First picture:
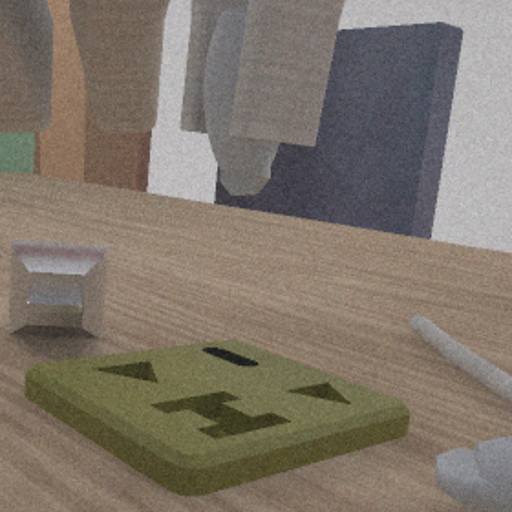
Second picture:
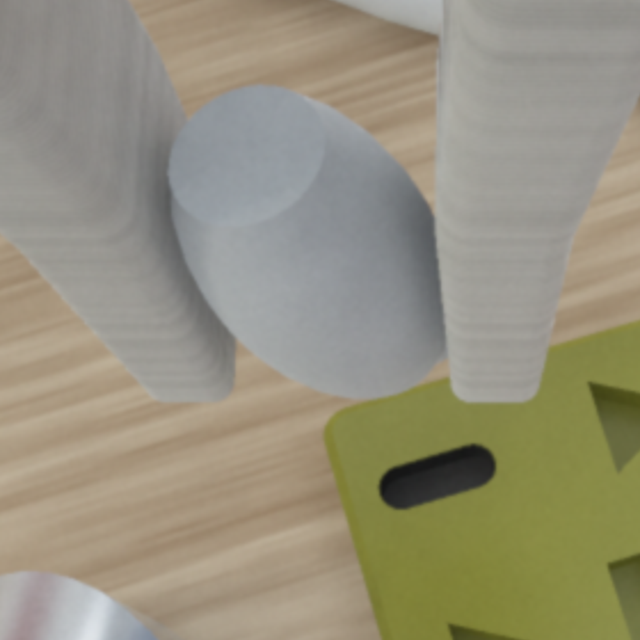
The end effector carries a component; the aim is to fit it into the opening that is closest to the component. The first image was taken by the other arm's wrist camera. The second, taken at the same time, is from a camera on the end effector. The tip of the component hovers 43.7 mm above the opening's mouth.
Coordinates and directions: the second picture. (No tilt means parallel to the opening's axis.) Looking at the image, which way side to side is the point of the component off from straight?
Right
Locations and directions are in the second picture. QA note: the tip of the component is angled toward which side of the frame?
Right
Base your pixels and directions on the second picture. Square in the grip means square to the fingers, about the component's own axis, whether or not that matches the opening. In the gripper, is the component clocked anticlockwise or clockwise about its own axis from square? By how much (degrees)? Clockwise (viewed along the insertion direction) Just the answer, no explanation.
Anticlockwise, 14°
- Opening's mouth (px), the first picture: [229, 356]
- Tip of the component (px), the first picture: [244, 194]
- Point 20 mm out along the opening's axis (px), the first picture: [237, 284]
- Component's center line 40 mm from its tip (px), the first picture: [244, 36]
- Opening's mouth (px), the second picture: [437, 476]
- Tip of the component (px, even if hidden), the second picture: [400, 366]
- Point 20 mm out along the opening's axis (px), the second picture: [425, 433]
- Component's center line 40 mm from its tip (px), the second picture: [273, 193]
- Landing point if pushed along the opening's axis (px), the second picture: [433, 478]
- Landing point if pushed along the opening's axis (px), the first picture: [228, 356]
